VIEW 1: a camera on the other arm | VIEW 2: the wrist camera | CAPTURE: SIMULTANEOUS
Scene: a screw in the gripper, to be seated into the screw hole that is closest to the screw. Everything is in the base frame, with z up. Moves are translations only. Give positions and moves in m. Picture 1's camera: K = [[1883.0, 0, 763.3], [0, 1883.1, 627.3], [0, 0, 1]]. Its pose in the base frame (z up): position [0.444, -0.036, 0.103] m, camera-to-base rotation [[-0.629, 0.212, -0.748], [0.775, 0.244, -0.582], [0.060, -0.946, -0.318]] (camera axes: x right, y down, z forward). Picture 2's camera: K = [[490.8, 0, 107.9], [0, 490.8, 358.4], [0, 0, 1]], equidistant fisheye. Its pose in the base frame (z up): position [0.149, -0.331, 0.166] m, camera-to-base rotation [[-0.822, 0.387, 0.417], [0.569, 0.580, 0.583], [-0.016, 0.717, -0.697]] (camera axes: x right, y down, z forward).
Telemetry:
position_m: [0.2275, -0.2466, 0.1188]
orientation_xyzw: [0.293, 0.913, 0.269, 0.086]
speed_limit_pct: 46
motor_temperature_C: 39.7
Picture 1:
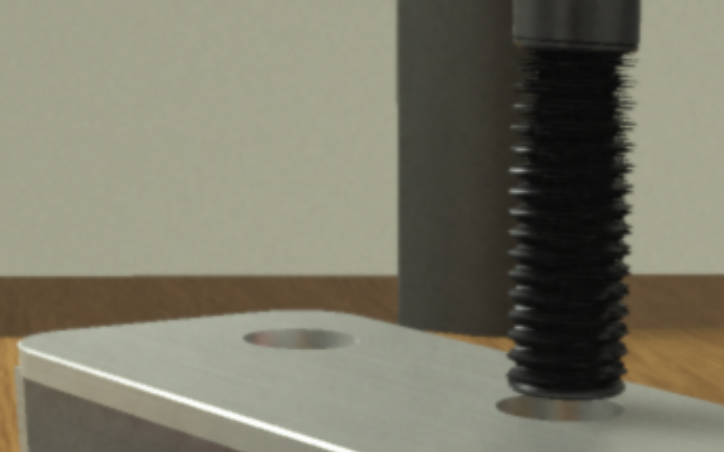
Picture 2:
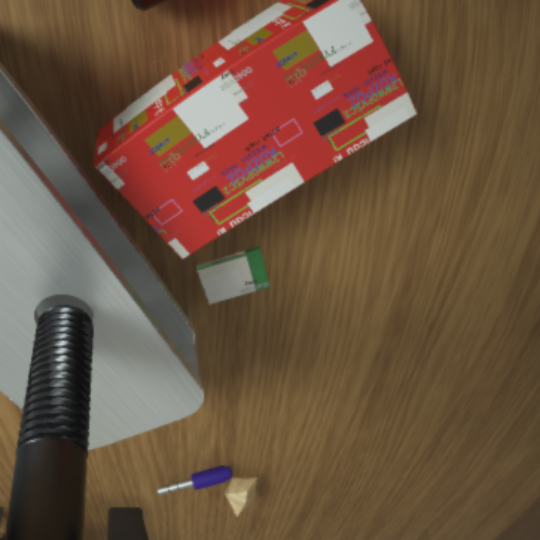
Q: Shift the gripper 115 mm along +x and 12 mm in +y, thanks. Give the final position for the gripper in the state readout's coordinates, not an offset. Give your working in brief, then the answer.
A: Now at [0.2275, -0.2466, 0.1188]
Move by [0.1150, 0.0120, 0.0000]
x: 0.2275 + 0.1150 = 0.3425
y: -0.2466 + 0.0120 = -0.2346
z: 0.1188 + 0.0000 = 0.1188
So: [0.3425, -0.2346, 0.1188]
